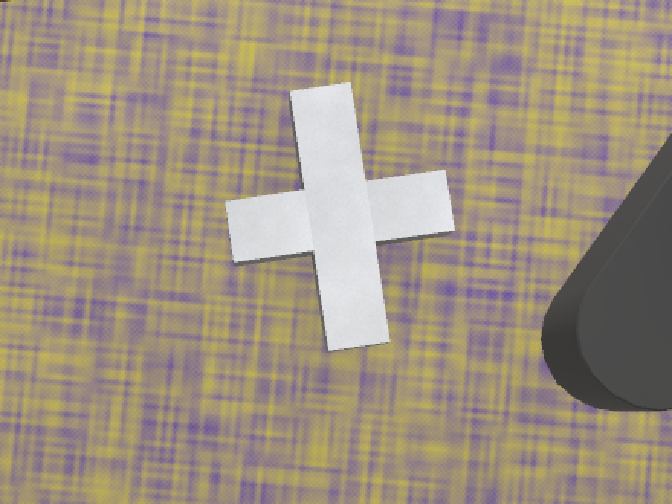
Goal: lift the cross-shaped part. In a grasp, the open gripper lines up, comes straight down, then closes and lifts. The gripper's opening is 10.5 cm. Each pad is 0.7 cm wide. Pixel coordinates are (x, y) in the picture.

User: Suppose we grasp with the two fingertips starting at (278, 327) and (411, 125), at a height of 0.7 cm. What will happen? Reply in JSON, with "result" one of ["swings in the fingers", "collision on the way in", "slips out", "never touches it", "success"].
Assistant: {"result": "success"}
